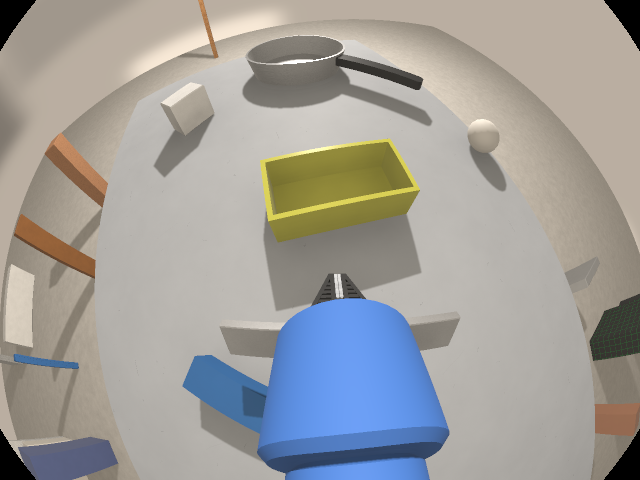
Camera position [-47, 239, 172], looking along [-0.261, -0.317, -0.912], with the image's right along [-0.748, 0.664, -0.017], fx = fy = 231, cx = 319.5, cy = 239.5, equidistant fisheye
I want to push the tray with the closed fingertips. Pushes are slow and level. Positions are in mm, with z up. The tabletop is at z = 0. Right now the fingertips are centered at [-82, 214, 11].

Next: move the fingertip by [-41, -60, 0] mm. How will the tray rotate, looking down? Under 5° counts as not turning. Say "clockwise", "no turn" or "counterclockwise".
clockwise

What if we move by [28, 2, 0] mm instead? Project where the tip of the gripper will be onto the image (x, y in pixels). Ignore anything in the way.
[309, 305]
